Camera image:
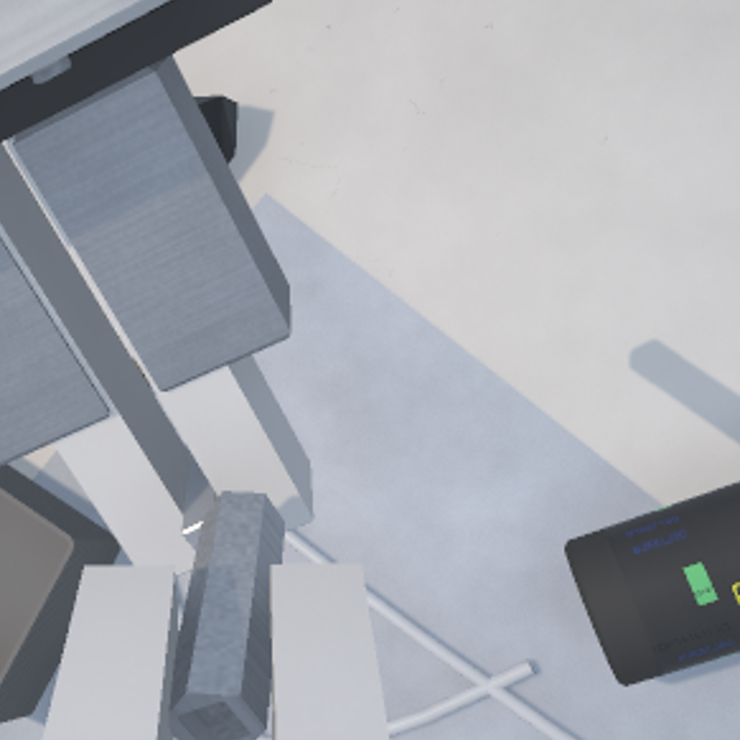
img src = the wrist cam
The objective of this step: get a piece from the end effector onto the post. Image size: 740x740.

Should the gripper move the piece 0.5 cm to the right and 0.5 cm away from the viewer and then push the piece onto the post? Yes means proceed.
No. That move goes the wrong way. Tilt the piece's tail end 5° to the right and 4° toward the viewer, pivoting on its leading end. Turn it 2° anticlockwise, as seen from its tail end. Move the piece 0.5 cm to the left and 0.5 cm away from the viewer. Then slide it straight on.

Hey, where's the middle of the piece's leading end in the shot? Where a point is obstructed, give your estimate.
(244, 519)

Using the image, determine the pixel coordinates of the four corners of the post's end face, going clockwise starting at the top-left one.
(184, 535), (213, 519), (232, 543), (203, 558)

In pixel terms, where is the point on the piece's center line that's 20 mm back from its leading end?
(230, 615)

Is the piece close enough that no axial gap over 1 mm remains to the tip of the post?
yes

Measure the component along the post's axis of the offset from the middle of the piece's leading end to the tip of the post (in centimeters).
0.1

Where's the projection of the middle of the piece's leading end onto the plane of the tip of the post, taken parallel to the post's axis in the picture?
(244, 515)

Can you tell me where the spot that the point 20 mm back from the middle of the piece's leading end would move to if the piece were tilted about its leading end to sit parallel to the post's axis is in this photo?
(243, 607)
